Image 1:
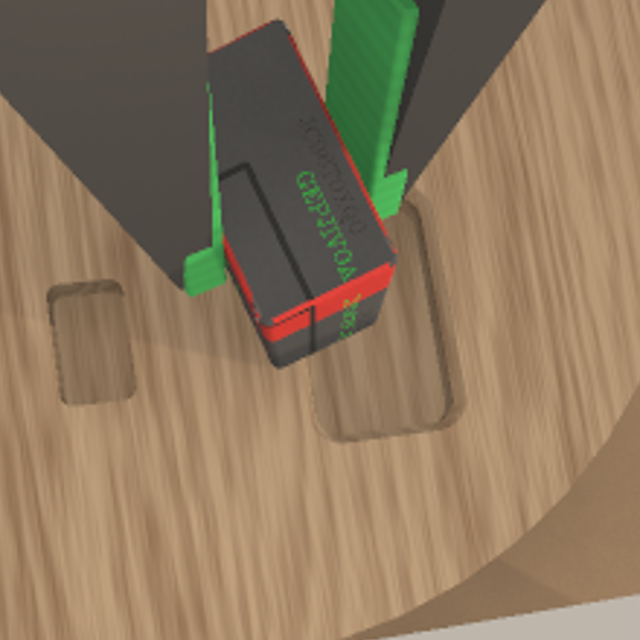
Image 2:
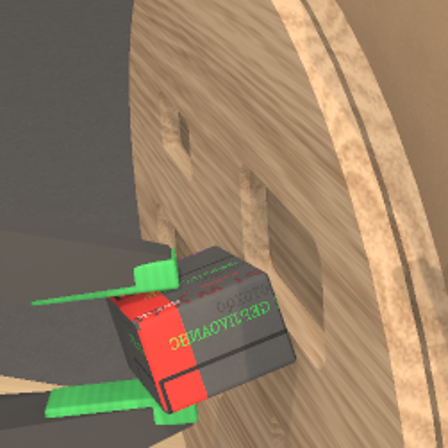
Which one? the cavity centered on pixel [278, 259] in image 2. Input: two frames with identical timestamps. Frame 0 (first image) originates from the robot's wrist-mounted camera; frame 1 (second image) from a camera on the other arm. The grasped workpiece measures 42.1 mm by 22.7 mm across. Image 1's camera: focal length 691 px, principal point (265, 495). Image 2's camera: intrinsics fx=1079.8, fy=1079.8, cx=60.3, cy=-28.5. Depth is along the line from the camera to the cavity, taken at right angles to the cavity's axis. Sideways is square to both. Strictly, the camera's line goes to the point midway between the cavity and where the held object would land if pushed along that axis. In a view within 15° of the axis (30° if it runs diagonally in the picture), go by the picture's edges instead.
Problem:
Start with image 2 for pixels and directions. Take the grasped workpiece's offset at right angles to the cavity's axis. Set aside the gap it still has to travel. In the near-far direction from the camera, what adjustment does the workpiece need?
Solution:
Move it nearer the camera.
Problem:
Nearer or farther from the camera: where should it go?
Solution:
nearer
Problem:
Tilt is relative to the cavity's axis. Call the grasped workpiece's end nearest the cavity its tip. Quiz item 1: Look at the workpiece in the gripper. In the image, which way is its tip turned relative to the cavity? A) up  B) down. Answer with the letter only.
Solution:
A
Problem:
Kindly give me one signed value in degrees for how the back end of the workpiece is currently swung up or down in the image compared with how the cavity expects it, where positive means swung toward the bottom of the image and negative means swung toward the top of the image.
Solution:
+11°
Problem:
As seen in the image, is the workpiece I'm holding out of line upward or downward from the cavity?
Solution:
downward
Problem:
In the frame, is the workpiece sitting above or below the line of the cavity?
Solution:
Below
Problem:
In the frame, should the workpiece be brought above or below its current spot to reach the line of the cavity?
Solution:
Above
